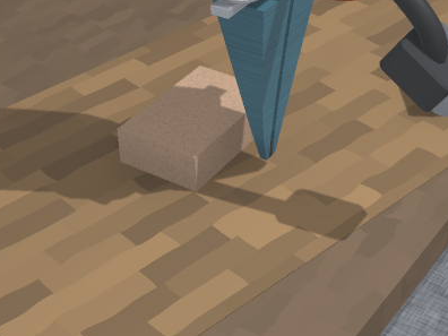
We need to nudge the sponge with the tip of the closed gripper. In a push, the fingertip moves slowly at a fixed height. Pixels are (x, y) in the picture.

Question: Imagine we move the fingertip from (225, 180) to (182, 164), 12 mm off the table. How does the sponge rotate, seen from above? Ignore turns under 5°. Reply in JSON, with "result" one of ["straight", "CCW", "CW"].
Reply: {"result": "CW"}
